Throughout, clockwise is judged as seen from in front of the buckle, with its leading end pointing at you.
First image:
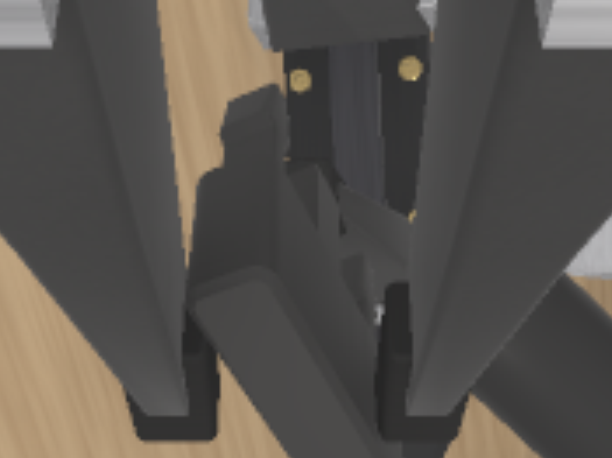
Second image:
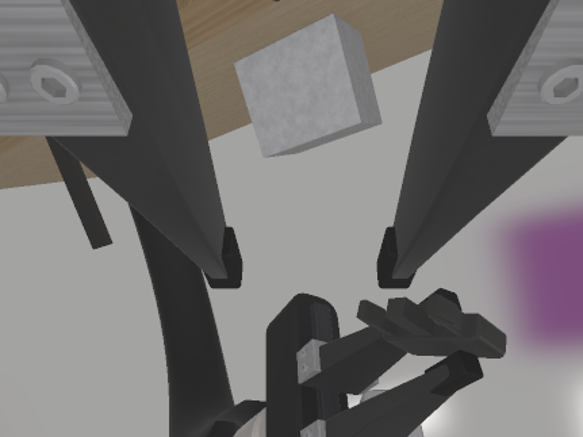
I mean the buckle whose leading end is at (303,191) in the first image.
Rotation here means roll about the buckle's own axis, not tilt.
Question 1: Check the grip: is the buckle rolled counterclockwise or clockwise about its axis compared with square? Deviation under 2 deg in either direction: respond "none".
clockwise
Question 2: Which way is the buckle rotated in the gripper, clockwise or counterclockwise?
clockwise
